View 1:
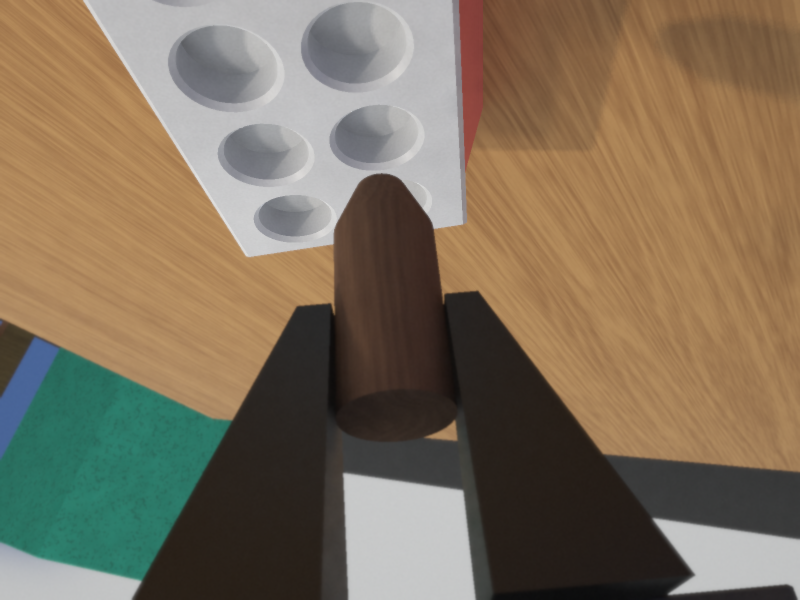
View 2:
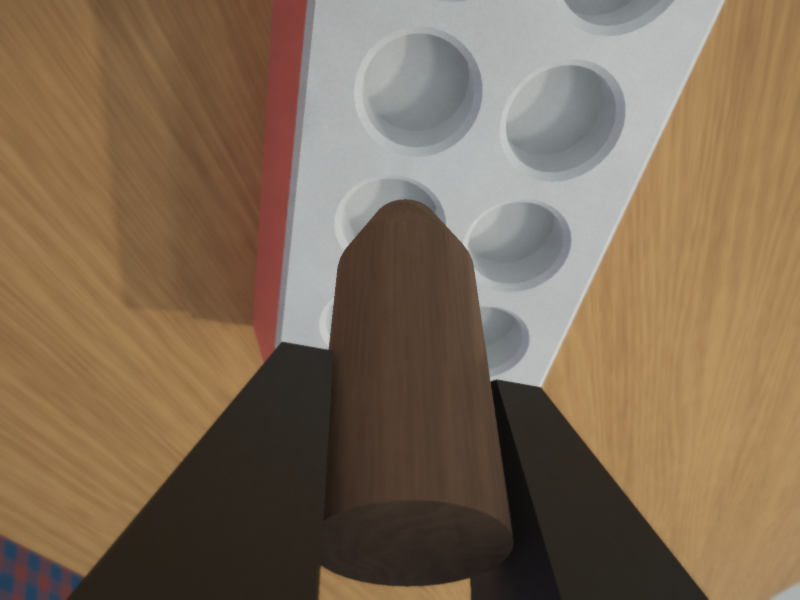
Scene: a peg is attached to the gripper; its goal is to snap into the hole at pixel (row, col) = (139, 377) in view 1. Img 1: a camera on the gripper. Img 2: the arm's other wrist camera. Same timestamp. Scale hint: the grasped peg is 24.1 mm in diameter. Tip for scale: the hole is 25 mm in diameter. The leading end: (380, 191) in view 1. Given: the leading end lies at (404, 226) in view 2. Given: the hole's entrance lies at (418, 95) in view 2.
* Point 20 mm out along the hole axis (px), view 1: (383, 193)
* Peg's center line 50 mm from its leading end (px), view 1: (393, 364)
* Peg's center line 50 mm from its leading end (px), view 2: (408, 457)
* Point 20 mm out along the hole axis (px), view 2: (422, 128)
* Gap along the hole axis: 31 mm
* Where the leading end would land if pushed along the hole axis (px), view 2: (402, 161)
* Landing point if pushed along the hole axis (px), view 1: (370, 101)

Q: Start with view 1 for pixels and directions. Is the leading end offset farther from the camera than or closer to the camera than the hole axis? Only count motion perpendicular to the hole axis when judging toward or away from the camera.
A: Closer

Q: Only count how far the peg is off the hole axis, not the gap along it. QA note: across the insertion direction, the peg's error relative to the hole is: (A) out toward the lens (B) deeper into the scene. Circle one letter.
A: A

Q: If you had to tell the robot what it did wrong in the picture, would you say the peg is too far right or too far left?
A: I'd say it's too far left.

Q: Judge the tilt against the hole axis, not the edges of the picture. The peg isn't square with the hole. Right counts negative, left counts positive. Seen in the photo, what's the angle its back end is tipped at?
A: 2°

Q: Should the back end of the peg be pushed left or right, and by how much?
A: Right, 2°

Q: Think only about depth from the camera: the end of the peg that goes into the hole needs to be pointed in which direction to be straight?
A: Toward the camera

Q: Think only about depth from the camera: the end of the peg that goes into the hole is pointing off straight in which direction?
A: Away from the camera

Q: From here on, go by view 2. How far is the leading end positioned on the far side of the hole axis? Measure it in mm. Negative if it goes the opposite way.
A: 15

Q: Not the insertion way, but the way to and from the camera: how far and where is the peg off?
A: 15 mm too far from the camera

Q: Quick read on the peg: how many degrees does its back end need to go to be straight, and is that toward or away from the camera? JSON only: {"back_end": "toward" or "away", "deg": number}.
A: {"back_end": "toward", "deg": 8}

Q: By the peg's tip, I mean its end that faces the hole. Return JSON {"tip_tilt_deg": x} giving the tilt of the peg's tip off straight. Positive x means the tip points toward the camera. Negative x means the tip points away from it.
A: {"tip_tilt_deg": 8}

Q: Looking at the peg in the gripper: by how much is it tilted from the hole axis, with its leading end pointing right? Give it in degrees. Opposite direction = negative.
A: 1
